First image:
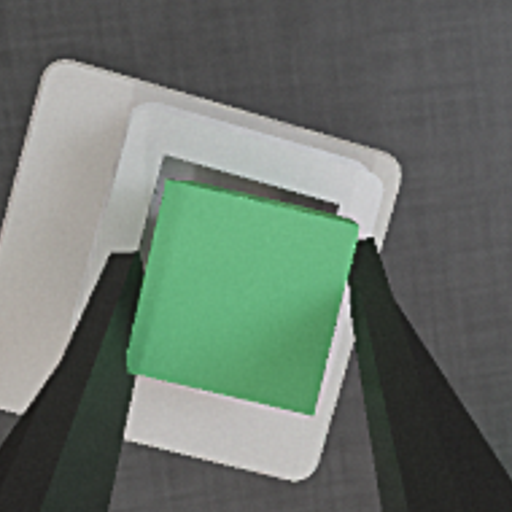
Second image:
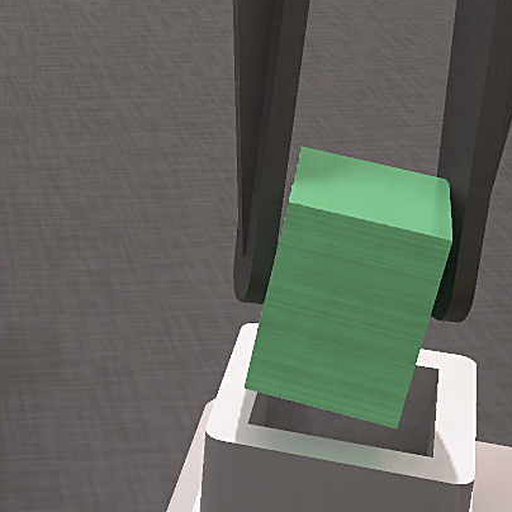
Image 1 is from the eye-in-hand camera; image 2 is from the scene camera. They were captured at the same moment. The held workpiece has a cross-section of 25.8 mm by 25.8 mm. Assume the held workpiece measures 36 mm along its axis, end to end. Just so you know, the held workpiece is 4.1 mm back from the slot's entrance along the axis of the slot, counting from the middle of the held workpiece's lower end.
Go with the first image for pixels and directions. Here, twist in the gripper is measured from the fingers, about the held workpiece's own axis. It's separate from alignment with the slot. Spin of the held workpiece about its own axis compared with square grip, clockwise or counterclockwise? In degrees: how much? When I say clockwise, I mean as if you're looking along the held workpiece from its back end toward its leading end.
clockwise, 17°
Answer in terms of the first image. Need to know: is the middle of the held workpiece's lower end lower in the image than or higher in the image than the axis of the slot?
lower
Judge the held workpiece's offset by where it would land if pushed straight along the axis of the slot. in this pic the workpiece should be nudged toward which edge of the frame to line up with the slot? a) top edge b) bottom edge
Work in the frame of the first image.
a
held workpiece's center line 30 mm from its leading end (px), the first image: (243, 294)
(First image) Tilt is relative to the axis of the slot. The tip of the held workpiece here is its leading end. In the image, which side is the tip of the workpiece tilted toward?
Right
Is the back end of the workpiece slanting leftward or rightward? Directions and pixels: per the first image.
It slants leftward.
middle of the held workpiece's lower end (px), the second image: (324, 370)
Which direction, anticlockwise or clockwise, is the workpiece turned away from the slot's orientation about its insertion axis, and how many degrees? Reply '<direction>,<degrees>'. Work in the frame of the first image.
anticlockwise,3
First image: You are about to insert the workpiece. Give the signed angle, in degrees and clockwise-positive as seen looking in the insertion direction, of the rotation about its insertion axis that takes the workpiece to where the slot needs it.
+3°
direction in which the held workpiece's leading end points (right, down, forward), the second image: [-0.14, 0.91, 0.39]
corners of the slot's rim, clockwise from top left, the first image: (163, 154), (340, 204), (290, 376), (115, 331)
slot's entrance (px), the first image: (228, 267)
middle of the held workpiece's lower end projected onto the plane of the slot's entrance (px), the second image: (321, 391)
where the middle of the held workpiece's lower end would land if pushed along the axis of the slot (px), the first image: (253, 273)
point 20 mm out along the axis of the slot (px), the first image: (234, 282)
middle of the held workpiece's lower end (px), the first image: (255, 276)
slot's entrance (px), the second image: (347, 395)
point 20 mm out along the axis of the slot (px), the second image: (358, 294)
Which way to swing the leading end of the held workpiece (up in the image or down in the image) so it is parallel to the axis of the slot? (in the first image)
up
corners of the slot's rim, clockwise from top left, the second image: (272, 341), (439, 368), (433, 457), (247, 423)
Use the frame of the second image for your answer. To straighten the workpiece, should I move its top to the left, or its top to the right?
Top to the left
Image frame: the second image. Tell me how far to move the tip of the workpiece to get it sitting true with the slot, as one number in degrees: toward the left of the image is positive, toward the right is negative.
-7°
